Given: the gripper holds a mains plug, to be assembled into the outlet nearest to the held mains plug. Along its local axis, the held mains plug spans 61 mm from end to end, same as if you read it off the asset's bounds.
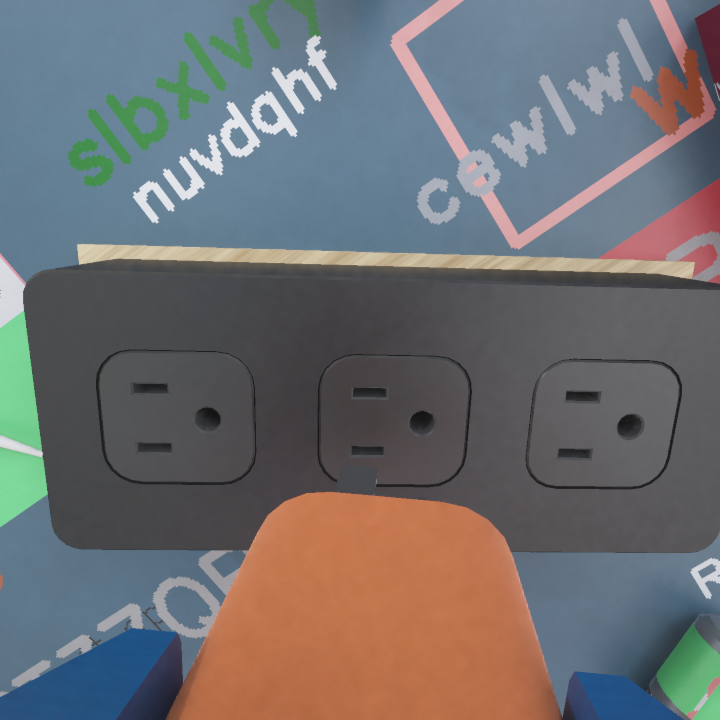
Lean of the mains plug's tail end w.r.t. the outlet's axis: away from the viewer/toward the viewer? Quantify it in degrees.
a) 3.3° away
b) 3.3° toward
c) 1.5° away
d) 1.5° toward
d

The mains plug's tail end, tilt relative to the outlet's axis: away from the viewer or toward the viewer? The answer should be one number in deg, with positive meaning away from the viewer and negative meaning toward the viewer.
-1.5

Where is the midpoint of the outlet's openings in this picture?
[393, 423]

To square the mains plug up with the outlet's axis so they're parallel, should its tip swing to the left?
yes

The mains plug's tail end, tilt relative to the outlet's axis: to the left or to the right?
left

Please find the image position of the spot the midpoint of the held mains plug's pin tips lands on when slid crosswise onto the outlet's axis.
[403, 458]

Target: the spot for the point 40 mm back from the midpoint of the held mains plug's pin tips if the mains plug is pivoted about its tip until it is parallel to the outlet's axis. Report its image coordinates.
[417, 699]

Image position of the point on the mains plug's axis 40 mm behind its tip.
[370, 697]

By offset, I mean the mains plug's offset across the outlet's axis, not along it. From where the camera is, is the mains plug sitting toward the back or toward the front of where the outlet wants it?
back

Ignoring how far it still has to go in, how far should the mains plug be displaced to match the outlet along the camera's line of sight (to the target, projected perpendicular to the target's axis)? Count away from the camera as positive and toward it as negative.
-8.1 mm

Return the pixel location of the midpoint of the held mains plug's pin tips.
[386, 504]

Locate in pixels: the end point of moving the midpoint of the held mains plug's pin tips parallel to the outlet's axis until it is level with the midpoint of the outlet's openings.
[379, 463]

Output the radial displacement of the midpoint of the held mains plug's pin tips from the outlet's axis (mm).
9.3 mm
